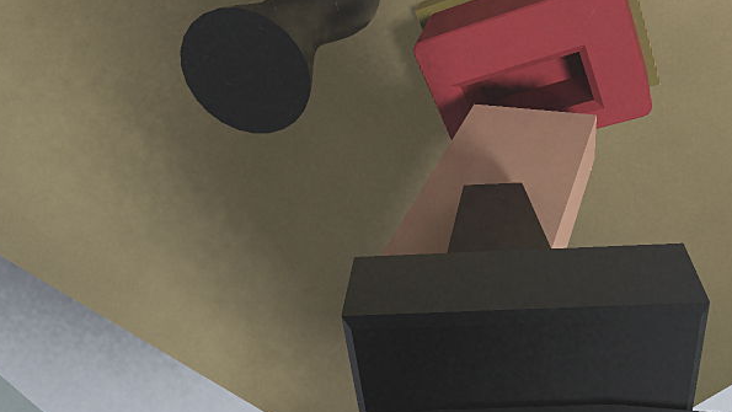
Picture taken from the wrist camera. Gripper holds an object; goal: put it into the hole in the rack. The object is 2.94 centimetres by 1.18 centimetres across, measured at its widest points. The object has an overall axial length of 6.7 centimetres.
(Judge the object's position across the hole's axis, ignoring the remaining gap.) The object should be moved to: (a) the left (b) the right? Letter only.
a

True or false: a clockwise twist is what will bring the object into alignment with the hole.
False

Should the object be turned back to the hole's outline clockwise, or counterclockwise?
counterclockwise

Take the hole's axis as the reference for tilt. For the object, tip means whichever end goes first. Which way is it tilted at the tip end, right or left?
right

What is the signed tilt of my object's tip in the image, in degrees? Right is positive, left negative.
9°

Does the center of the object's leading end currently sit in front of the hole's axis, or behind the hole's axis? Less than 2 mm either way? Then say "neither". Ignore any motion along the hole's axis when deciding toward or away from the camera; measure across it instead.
Behind

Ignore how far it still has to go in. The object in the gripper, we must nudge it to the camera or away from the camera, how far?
To the camera, 3.3 mm.

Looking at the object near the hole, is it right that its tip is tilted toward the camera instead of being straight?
Yes
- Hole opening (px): (526, 96)
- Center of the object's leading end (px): (534, 130)
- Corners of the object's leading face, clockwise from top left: (474, 103), (596, 114), (594, 157), (477, 145)
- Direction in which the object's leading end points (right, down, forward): [0.32, -0.58, 0.75]
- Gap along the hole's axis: 10.8 mm
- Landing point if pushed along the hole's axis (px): (537, 110)
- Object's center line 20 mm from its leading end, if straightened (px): (528, 174)
